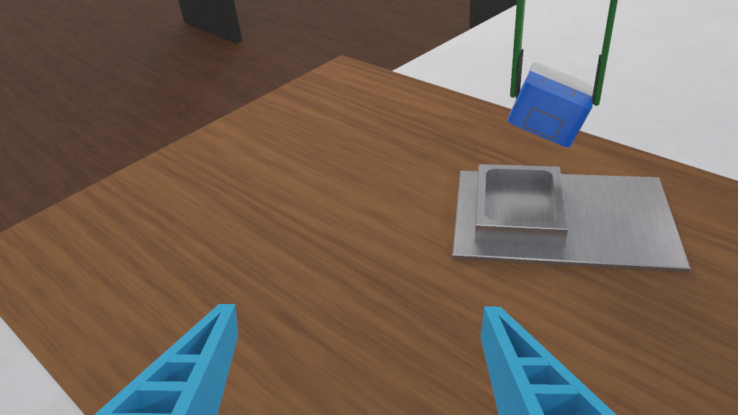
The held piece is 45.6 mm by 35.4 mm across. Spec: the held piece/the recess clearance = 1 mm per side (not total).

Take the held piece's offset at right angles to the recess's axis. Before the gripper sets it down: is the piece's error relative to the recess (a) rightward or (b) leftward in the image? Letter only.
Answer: a

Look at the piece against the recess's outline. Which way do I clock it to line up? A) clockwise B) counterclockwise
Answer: B

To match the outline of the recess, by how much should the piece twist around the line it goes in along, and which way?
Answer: Anticlockwise, 10°.

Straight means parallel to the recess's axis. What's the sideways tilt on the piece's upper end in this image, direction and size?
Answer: Right, 20°

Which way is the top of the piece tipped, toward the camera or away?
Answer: away

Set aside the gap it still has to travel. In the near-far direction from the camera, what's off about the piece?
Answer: It's too far from the camera.
